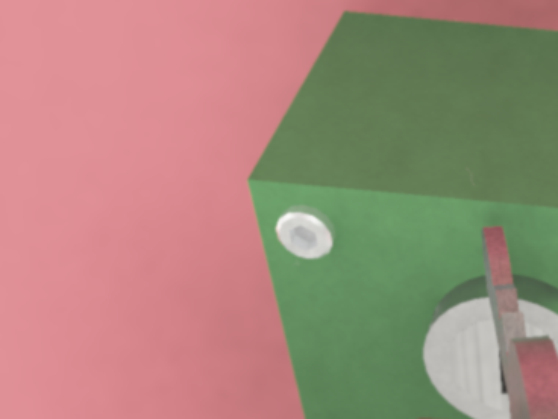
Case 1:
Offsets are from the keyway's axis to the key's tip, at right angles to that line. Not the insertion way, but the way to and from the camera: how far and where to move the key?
16.9 mm farther from the camera

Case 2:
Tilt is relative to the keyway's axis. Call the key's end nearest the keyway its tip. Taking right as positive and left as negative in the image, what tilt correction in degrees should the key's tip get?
14°

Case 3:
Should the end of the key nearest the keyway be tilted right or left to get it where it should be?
right

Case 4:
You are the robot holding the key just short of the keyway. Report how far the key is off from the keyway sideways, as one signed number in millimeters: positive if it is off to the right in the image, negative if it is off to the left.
-5.4 mm

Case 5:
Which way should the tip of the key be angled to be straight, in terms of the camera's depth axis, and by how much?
Toward the camera, 8°

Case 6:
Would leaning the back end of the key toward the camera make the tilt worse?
Yes
